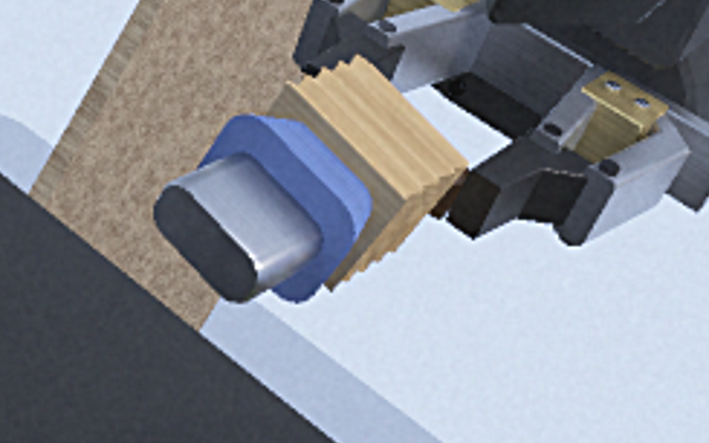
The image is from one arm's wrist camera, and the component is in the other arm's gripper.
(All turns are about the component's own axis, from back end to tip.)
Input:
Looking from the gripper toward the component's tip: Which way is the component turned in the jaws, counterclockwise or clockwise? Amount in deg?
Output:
Counterclockwise, 12°

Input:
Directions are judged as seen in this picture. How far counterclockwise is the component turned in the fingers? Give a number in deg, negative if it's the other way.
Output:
-12
